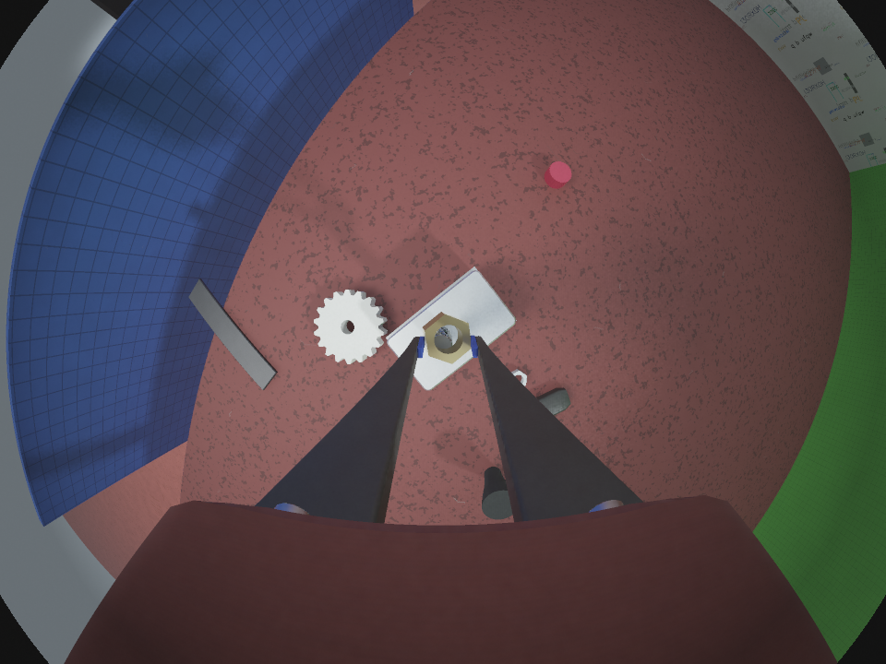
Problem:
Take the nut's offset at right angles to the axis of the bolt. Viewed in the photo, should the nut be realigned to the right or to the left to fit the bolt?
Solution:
Left
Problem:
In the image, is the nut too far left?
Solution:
No
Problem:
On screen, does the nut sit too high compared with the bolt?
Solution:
Yes
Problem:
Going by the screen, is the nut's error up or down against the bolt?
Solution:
The error is up on the screen.
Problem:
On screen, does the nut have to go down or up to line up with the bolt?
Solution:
Down
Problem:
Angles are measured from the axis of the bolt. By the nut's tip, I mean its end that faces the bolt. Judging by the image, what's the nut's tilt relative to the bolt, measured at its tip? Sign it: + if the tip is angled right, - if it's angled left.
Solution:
-10.7°
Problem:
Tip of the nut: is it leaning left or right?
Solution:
Left.
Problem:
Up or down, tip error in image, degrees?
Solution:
Up 4.6°
